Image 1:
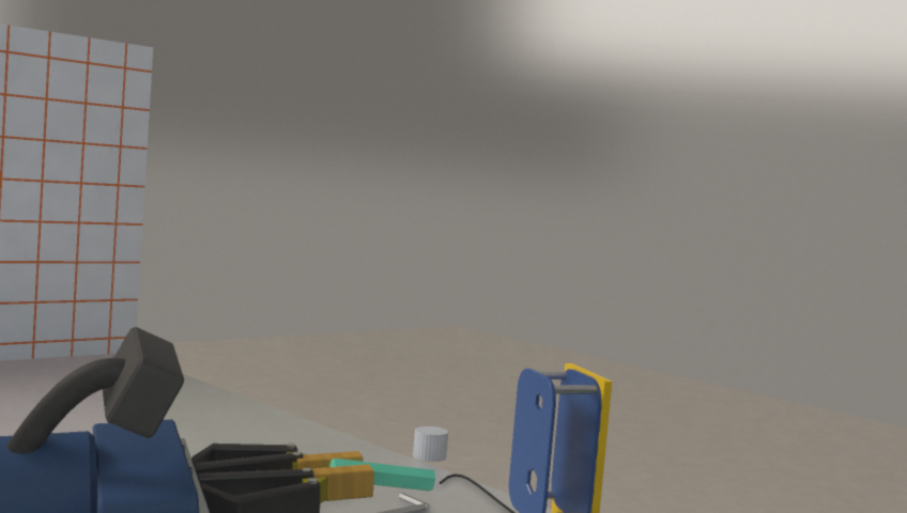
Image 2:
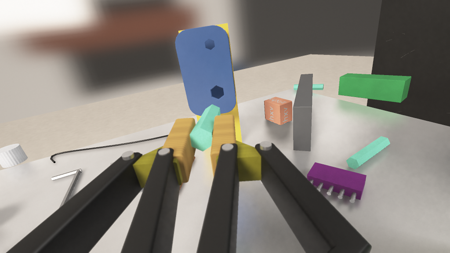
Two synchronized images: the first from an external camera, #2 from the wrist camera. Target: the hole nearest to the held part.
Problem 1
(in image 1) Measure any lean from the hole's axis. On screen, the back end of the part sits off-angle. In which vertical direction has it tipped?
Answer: Up
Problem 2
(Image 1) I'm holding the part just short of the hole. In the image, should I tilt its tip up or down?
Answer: Up
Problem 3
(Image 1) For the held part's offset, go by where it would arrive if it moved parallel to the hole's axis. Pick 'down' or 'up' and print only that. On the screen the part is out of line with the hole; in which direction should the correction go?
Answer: down
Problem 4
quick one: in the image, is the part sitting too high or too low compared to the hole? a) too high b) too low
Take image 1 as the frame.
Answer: a
